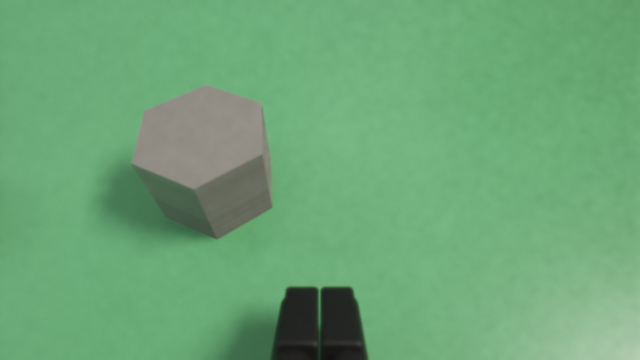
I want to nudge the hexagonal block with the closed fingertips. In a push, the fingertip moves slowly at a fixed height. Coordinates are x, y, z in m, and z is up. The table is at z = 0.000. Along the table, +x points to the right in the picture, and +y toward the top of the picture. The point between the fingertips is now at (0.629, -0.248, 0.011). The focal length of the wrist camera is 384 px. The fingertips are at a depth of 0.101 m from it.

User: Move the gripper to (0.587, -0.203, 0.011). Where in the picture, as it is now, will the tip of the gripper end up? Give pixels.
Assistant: (194, 181)

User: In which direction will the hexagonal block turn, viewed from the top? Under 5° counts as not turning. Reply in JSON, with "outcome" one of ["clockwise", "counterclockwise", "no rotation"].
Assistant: {"outcome": "clockwise"}

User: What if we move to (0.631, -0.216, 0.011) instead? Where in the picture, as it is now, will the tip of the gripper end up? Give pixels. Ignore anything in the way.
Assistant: (327, 215)

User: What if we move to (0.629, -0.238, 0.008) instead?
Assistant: (319, 287)
